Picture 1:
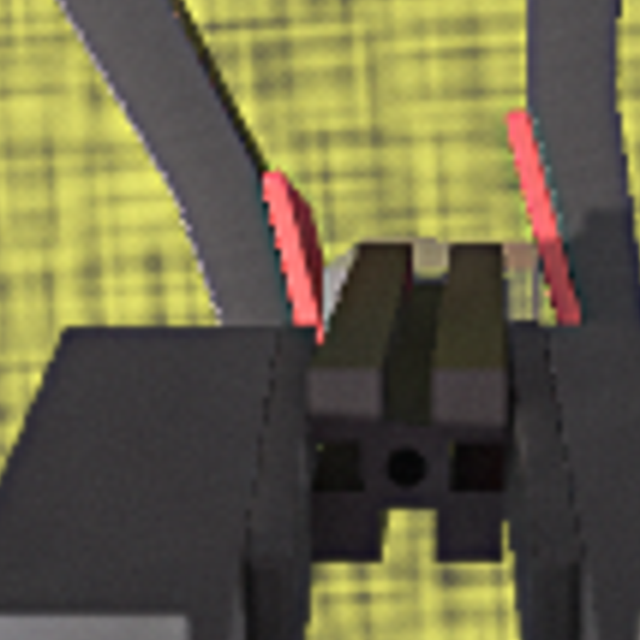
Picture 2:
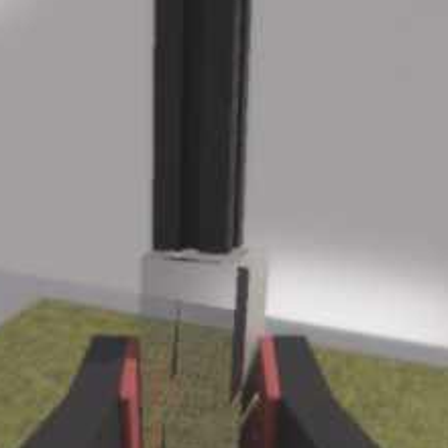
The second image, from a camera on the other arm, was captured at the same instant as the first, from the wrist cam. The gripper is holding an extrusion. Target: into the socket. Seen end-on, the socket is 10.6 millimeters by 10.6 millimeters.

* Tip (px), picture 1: (431, 313)
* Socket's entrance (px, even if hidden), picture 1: (428, 372)
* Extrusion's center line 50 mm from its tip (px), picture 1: (410, 445)
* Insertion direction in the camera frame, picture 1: [0.08, -0.08, 0.99]
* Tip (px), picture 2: (198, 247)
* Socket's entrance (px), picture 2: (208, 252)
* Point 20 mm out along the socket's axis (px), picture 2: (215, 98)
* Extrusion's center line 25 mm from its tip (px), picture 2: (203, 46)
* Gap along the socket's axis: 1 mm
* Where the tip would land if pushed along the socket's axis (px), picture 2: (198, 257)
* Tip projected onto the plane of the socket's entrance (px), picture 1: (432, 311)
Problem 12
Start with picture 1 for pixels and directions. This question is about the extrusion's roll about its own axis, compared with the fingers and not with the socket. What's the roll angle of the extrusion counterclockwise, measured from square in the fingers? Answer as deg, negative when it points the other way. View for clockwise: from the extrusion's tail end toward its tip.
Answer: 0
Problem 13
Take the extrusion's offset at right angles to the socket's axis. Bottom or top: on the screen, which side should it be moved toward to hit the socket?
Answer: bottom
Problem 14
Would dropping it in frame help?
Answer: Yes
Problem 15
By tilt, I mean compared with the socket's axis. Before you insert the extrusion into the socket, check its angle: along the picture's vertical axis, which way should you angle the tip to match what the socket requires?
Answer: Down
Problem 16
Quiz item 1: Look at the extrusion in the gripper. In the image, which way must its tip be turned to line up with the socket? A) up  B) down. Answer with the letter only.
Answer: B
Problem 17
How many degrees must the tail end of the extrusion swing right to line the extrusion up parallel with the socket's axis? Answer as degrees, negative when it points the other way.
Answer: -2
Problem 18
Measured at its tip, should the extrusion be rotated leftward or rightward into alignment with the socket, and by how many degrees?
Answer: Rightward, 2°
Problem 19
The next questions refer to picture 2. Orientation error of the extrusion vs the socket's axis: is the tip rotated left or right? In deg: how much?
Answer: Right, 1°
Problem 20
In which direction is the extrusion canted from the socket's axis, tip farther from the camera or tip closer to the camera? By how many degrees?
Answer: Closer, 3°
